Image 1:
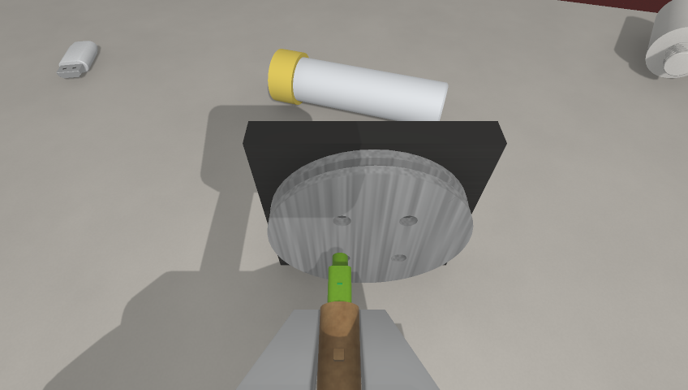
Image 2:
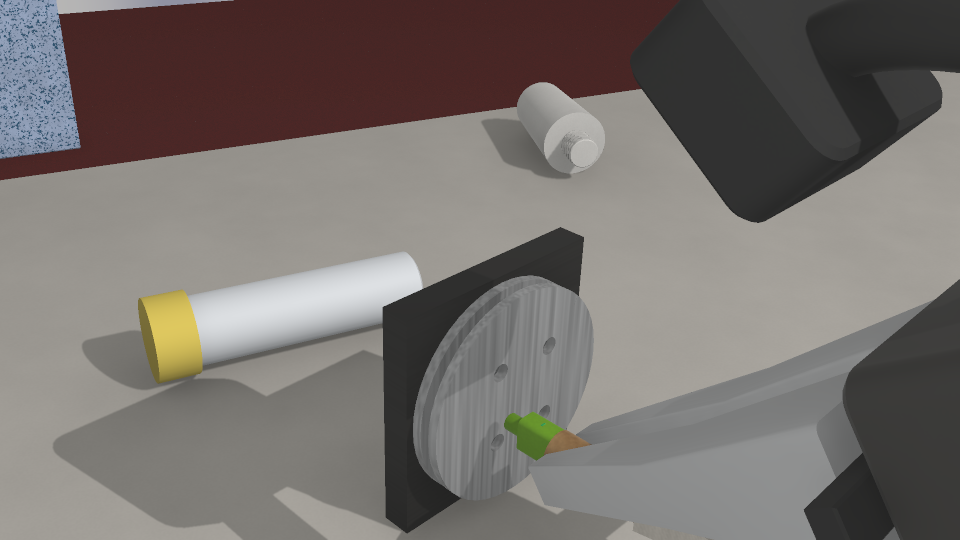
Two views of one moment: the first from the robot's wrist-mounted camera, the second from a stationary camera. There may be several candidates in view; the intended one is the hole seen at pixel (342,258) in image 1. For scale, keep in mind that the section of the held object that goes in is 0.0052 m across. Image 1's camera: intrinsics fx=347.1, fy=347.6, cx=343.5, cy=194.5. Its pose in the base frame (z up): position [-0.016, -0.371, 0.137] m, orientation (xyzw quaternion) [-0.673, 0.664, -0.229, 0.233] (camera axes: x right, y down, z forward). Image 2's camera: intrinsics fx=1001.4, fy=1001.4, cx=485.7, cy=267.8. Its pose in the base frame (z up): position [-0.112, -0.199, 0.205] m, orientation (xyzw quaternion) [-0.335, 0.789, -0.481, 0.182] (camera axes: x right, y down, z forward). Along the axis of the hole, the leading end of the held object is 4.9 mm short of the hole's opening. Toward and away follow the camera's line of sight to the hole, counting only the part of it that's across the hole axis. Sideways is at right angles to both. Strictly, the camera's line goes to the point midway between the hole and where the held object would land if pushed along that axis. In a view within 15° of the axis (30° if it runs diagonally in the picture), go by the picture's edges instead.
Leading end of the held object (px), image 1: (340, 256)
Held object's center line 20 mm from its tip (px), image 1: (339, 317)
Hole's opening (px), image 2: (497, 442)
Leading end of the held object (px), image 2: (509, 421)
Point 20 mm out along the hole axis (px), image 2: (549, 475)
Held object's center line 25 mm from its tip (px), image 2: (578, 462)
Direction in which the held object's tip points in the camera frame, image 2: [-0.72, -0.35, 0.60]
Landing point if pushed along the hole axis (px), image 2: (497, 413)
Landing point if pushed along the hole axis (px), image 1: (340, 243)
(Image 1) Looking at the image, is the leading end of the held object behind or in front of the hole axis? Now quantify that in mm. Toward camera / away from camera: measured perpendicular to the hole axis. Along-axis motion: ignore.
10.8 mm in front
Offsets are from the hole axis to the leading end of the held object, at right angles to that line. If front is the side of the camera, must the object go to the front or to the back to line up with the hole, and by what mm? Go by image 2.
To the back, 8.2 mm.
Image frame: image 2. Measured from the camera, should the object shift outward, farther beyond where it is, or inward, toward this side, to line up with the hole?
Outward
